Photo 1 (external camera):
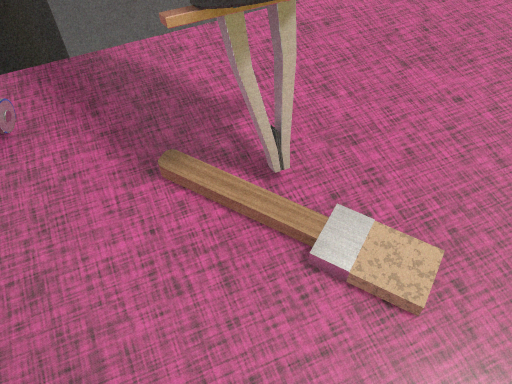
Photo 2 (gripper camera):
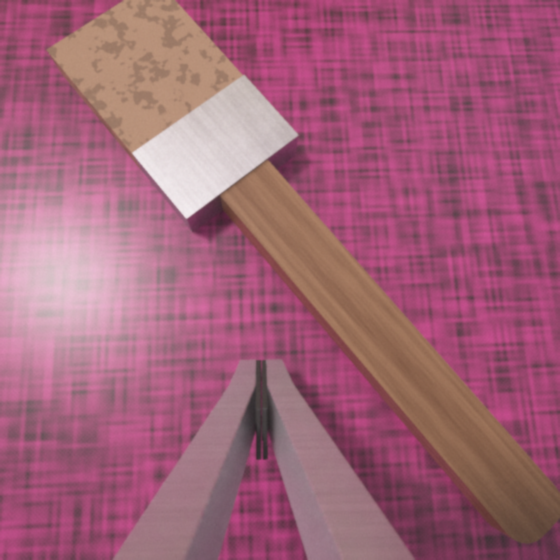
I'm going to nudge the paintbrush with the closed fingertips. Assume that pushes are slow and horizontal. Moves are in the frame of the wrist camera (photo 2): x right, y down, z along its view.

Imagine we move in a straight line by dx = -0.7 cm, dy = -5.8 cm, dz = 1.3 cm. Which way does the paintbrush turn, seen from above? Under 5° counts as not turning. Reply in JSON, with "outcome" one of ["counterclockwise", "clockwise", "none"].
{"outcome": "none"}
